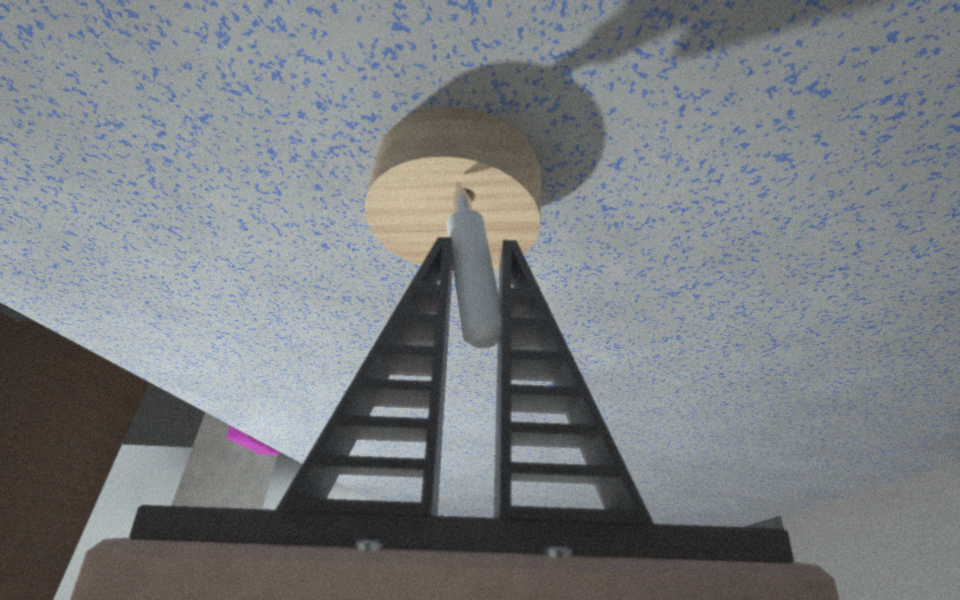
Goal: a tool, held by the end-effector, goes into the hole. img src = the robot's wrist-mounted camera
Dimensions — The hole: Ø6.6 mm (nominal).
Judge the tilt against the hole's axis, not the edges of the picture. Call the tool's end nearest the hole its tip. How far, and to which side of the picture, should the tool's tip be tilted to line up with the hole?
12° to the right
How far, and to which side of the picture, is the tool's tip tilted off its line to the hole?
12° to the left
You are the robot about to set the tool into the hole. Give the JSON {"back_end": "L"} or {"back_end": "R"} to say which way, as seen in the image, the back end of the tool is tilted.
{"back_end": "R"}
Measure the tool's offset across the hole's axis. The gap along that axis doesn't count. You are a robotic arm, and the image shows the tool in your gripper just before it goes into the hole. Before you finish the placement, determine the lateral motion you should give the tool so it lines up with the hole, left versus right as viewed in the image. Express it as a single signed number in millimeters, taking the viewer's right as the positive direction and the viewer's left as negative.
+2.3 mm
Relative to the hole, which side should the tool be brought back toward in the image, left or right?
Right
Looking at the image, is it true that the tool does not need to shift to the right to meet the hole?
No
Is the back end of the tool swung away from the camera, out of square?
No
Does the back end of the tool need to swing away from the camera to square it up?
Yes
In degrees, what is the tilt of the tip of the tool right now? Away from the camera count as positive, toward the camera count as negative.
+2°
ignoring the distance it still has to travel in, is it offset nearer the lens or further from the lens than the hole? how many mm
nearer the lens, 7.5 mm
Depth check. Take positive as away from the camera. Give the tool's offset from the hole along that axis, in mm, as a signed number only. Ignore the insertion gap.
-7.5
